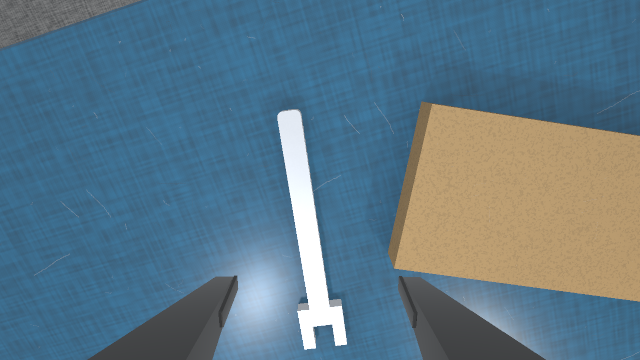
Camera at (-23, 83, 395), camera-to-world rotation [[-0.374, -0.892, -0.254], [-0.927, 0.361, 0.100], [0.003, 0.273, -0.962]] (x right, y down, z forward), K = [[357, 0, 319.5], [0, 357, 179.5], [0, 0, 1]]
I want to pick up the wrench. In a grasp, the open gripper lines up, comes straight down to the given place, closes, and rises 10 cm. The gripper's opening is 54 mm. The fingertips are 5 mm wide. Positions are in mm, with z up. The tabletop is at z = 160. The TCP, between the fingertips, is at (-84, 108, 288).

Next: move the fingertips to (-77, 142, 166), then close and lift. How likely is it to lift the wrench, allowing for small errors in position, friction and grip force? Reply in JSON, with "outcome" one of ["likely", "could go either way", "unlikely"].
{"outcome": "unlikely"}

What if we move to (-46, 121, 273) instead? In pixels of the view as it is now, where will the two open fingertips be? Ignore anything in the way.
(167, 182) and (319, 183)

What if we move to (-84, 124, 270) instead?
(210, 269) and (348, 270)

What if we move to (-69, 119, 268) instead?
(205, 229) and (346, 230)

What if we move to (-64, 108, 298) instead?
(200, 243) and (383, 244)

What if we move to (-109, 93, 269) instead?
(308, 293) and (443, 294)

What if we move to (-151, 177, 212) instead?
(210, 341) and (298, 341)

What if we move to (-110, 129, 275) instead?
(226, 335) and (363, 335)
